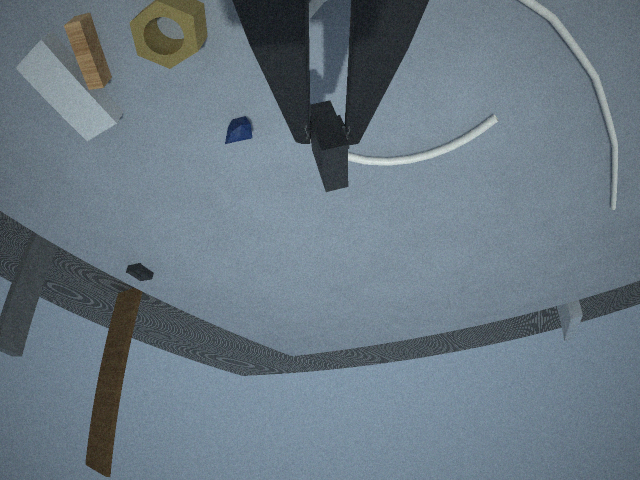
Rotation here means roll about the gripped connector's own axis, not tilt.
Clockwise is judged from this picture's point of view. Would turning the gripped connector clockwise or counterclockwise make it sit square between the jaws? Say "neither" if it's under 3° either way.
clockwise
